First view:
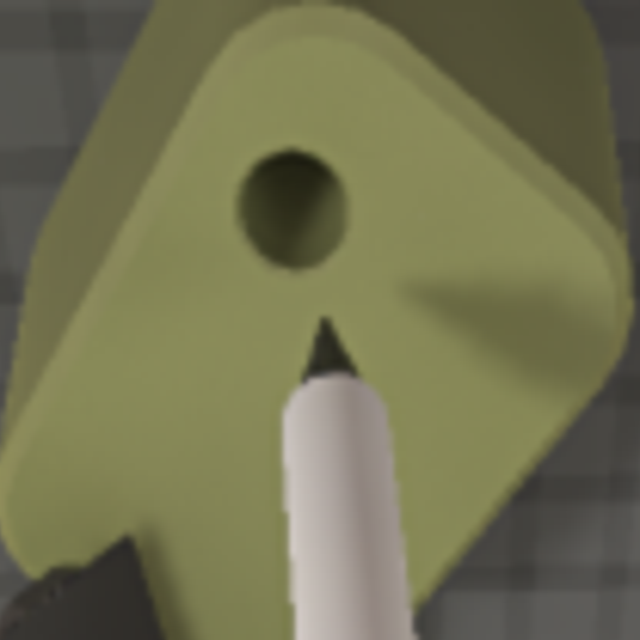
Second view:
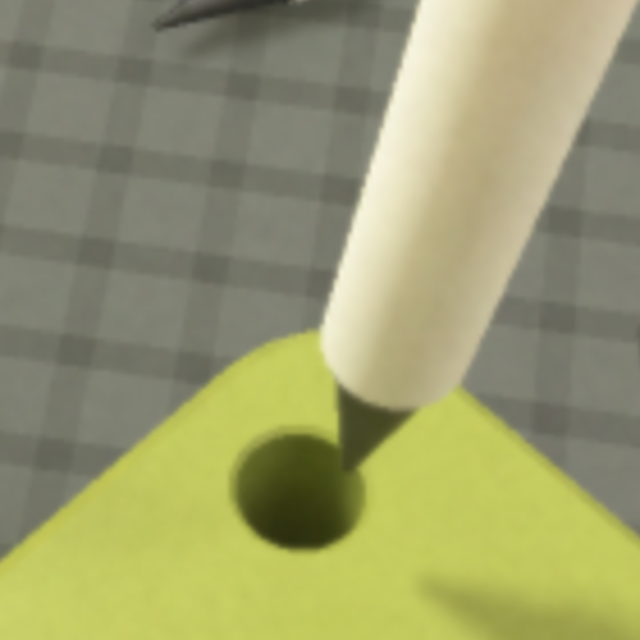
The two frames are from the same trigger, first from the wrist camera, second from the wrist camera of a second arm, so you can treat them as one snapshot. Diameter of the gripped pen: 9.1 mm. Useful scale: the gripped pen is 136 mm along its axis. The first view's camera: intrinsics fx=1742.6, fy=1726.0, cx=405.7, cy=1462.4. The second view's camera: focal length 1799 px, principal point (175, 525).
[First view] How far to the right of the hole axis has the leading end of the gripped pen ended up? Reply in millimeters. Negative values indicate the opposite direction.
3.1

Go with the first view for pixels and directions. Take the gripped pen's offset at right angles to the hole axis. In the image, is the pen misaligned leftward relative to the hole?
No

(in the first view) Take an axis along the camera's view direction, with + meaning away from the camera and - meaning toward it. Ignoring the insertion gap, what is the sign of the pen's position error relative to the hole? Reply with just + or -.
+

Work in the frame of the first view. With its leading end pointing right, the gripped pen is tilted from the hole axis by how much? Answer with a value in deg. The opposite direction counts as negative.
-4

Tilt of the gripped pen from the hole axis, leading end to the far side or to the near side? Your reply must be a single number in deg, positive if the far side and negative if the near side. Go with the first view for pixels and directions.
1
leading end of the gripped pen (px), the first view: (325, 321)
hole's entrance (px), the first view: (294, 215)
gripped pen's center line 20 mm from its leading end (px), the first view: (337, 451)
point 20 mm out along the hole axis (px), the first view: (289, 338)
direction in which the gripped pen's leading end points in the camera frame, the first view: [-0.07, -0.87, 0.48]
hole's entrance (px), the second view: (301, 488)
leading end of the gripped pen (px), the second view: (348, 467)
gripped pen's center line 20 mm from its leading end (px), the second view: (406, 314)
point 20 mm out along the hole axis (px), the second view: (326, 352)
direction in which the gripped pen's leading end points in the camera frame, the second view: [-0.09, 0.42, 0.90]
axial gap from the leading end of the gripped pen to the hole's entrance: 11.0 mm
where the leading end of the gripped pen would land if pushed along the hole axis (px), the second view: (332, 534)
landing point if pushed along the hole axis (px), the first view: (327, 255)
